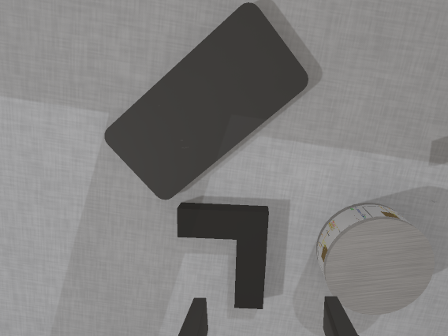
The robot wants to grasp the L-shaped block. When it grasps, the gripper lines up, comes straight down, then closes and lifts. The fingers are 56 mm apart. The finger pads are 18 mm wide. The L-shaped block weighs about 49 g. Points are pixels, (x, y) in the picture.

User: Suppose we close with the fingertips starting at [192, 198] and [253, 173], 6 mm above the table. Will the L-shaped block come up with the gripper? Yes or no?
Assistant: No
